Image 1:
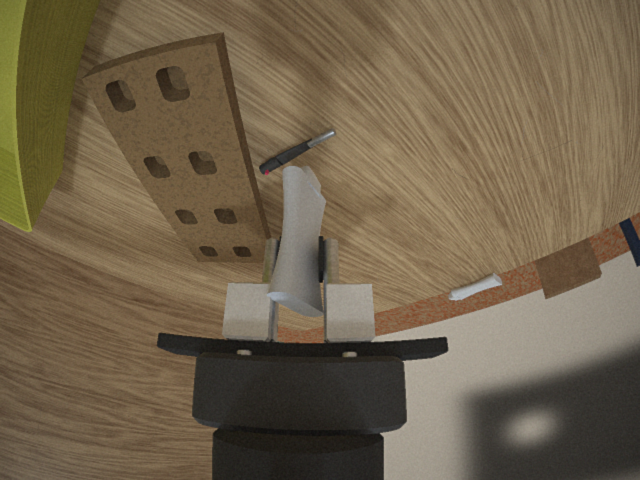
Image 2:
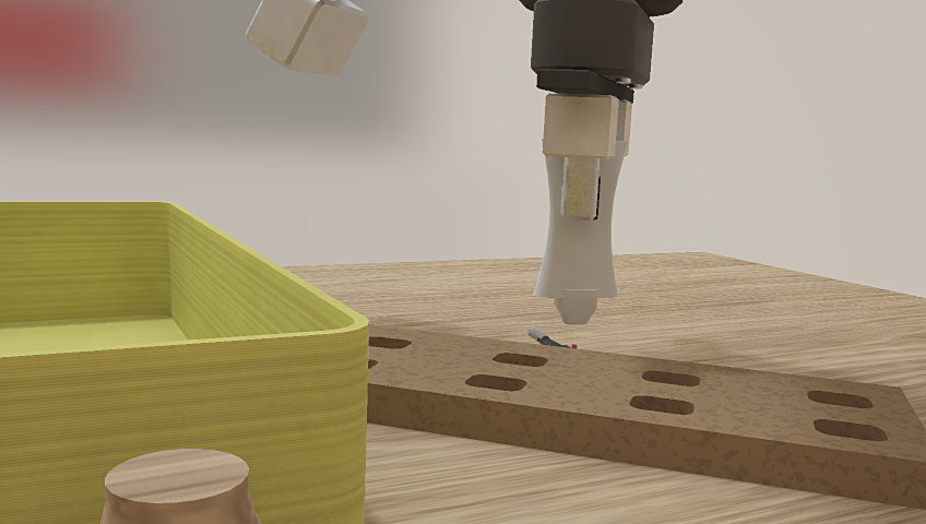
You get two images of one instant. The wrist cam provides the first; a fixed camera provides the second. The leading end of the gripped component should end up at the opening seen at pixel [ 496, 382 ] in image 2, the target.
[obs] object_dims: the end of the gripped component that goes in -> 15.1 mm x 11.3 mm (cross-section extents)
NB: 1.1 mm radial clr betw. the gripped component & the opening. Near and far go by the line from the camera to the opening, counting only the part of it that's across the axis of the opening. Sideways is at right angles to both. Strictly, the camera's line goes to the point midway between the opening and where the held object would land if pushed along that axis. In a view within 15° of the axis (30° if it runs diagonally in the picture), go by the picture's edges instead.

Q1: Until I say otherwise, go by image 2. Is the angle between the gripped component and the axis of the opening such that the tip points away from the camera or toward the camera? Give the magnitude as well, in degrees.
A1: 1 deg away
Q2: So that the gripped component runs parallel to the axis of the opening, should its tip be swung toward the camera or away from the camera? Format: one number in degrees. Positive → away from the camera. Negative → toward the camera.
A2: -1
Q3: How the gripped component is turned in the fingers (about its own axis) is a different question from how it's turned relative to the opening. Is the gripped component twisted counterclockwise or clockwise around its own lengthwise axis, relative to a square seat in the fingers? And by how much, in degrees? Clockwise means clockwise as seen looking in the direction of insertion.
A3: 27 deg counterclockwise
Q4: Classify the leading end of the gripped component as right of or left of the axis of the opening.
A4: right
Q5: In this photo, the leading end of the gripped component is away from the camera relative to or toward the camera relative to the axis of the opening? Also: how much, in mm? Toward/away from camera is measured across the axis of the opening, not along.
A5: 78.9 mm away
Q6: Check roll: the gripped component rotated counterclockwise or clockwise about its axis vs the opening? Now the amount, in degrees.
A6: 27 deg counterclockwise
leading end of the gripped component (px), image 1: (306, 172)
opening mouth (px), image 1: (157, 167)
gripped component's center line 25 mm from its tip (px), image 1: (303, 212)
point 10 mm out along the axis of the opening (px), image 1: (151, 181)
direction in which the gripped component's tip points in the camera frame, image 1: [0.03, -0.86, 0.51]
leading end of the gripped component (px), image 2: (574, 322)
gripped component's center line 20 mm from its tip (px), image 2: (577, 270)
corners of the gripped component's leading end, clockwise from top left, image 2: (561, 320), (583, 320), (587, 324), (565, 324)
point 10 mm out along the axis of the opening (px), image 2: (497, 349)
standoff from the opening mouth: 2.3 mm
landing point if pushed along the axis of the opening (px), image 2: (574, 328)
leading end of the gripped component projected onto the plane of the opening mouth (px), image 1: (306, 169)
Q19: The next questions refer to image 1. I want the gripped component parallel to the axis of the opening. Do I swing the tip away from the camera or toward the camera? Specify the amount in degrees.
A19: 1 deg away
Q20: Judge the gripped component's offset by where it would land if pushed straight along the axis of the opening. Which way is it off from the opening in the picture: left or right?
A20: Right
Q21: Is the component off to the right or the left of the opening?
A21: It's off to the right.
